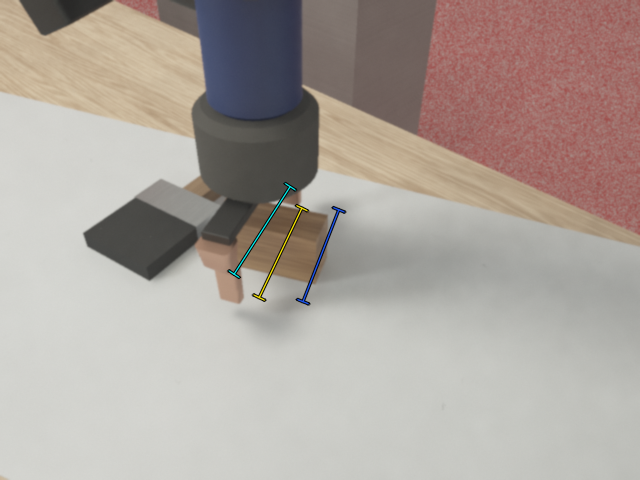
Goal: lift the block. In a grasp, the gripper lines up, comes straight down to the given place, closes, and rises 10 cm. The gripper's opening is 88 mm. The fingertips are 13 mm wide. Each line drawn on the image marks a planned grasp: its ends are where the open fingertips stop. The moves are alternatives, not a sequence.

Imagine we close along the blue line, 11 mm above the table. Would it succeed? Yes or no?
Yes

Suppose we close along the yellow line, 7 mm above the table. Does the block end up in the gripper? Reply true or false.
true
